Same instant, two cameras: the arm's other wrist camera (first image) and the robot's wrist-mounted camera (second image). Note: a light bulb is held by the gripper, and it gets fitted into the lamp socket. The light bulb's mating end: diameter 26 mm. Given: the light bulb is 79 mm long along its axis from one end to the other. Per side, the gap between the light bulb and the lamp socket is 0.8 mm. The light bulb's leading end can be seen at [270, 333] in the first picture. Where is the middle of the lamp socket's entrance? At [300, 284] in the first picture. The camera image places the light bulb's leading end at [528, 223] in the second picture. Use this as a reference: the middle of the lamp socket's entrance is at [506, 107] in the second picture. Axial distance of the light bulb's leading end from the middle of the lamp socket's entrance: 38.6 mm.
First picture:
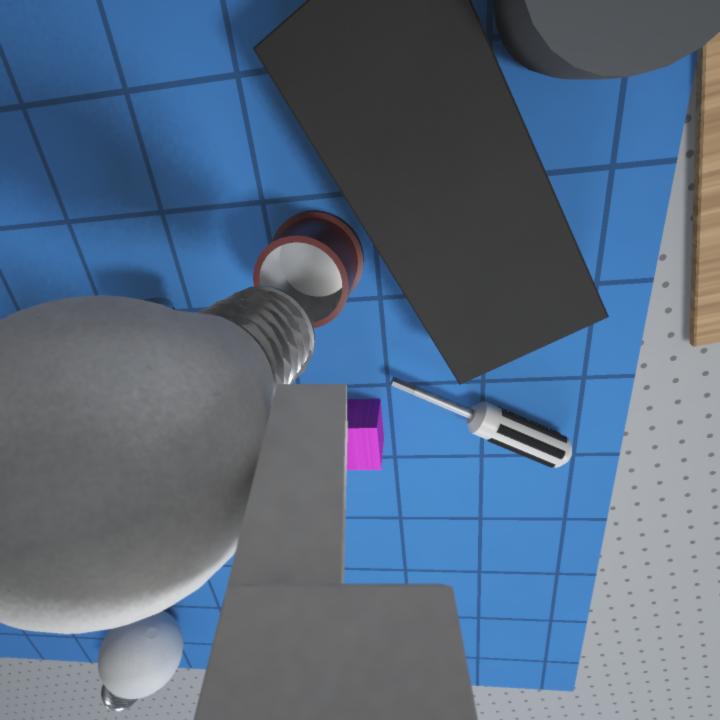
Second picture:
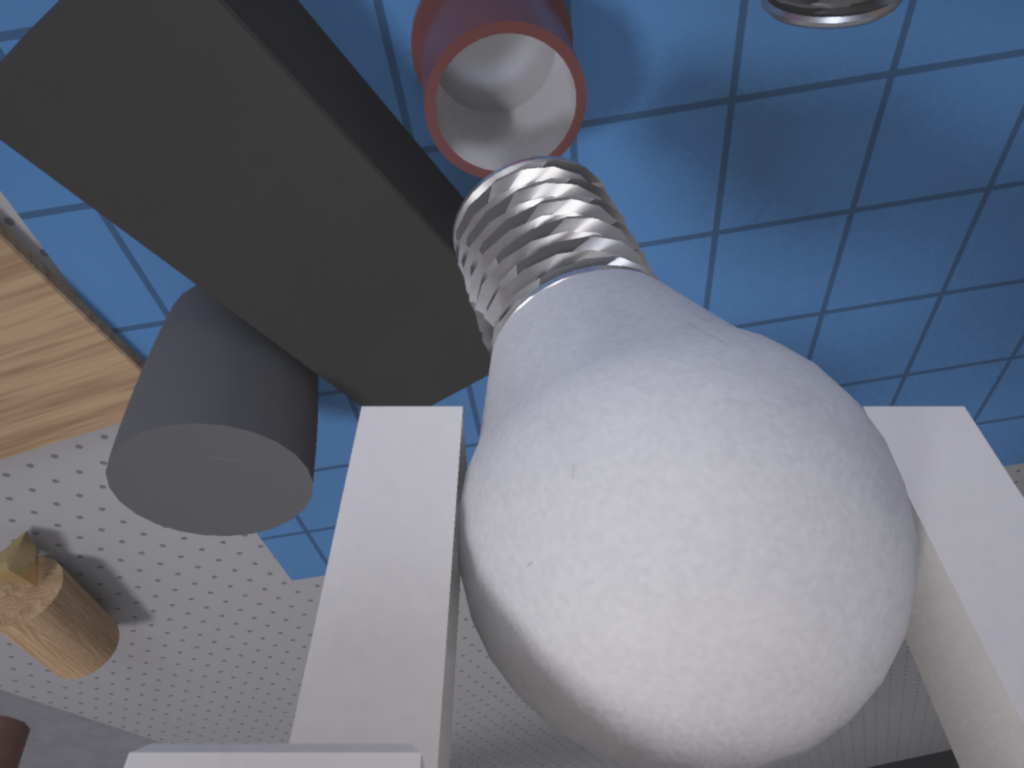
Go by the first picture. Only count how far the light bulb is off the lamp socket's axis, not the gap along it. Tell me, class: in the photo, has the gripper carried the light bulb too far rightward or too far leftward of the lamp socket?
It has carried it too far rightward.

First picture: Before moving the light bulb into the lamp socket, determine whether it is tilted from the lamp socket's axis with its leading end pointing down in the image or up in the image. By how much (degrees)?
Down, 5°

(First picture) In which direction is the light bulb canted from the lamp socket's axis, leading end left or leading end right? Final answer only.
Right

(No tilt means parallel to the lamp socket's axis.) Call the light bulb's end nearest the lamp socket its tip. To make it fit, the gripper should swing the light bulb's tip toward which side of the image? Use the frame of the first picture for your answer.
Left

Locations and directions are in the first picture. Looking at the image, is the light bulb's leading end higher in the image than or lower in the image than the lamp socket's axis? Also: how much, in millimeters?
0 mm
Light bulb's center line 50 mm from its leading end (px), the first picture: [137, 434]
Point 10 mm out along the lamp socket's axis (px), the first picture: [293, 295]
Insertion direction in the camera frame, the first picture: [0.11, -0.48, 0.87]
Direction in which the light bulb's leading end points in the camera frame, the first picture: [0.27, -0.39, 0.88]
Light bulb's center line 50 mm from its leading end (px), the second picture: [651, 491]
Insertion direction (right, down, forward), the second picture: [-0.11, -0.73, 0.67]
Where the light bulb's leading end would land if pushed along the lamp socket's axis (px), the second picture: [503, 109]
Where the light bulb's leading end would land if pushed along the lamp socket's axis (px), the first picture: [302, 283]

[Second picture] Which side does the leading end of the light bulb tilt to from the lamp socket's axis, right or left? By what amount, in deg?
Left, 8°

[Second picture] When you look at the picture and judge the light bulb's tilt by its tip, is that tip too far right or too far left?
The tip is too far left.
